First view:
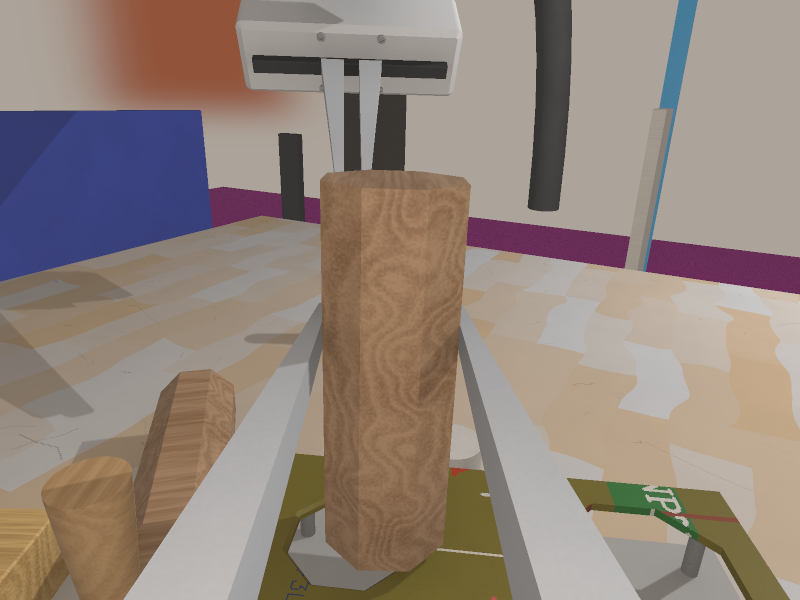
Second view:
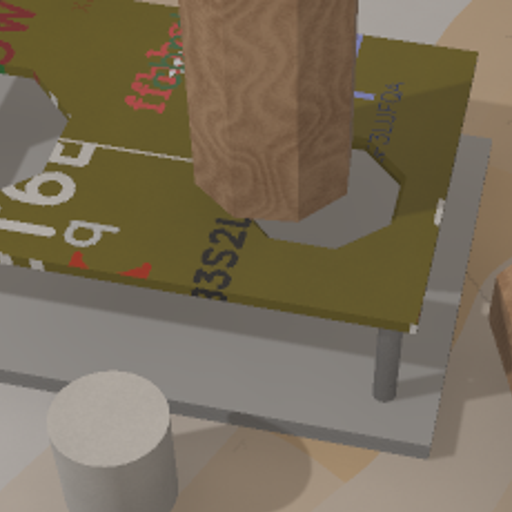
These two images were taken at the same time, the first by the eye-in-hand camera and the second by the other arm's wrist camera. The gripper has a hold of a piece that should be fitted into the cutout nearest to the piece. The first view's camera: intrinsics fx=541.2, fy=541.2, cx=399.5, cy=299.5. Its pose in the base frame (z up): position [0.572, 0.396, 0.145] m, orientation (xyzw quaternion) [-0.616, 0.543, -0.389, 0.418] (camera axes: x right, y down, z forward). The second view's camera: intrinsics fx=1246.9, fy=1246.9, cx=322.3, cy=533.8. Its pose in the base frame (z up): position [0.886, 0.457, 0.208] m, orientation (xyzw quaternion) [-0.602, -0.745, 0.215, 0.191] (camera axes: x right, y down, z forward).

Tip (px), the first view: (384, 525)
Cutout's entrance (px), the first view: (350, 535)
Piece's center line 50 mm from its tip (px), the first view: (389, 360)
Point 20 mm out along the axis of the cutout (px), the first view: (350, 476)
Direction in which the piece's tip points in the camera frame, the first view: [-0.03, 0.94, 0.34]
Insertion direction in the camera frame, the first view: [-0.03, 0.94, 0.35]
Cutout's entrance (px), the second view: (319, 186)
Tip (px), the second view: (274, 167)
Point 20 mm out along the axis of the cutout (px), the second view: (321, 105)
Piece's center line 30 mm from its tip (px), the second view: (271, 38)
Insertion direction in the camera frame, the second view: [-0.03, 0.55, 0.83]
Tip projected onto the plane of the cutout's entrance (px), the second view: (274, 182)
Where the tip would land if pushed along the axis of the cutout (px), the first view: (384, 536)
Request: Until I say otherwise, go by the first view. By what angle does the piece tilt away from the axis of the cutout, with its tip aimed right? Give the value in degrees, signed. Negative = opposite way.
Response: -1
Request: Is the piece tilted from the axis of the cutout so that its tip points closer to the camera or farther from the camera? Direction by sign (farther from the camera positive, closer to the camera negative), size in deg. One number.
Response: -1
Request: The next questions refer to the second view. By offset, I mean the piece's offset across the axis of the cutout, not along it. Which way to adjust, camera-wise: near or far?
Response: Near.
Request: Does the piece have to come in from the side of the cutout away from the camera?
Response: Yes
